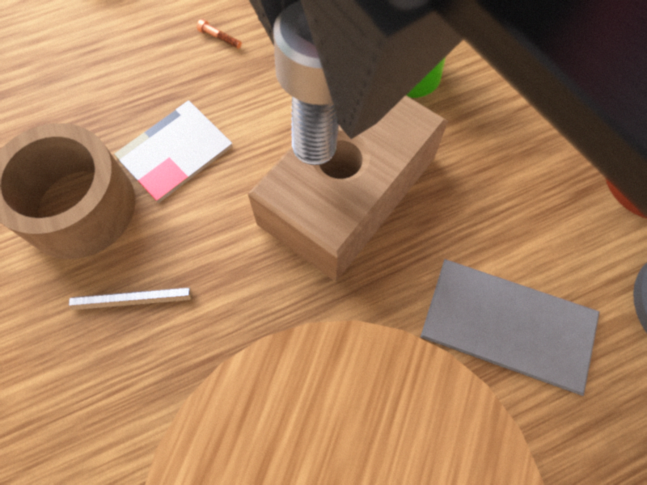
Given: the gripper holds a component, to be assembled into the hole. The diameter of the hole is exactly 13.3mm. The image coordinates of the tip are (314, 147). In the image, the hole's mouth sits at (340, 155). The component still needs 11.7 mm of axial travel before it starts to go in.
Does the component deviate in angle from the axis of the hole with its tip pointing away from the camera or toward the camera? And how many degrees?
toward, 2.2°
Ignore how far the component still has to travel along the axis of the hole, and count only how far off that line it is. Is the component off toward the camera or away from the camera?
toward the camera
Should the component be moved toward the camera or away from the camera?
away from the camera
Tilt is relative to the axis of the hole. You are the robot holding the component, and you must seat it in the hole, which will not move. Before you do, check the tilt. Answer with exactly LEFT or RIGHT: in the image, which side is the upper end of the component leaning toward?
RIGHT
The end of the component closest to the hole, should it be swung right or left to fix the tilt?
It should be swung right.
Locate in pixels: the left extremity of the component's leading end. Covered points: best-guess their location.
(292, 146)
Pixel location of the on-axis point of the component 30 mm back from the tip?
(318, 66)
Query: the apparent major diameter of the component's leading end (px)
43 px
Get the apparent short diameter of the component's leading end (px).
36 px
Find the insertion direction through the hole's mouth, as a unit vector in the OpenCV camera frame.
[0.00, 0.36, 0.93]
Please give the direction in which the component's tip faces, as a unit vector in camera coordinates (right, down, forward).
[-0.05, 0.39, 0.92]
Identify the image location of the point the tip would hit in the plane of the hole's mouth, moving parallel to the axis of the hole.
(314, 169)
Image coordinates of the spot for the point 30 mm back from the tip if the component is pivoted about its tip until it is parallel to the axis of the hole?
(311, 70)
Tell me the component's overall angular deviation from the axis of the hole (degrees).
3.8°
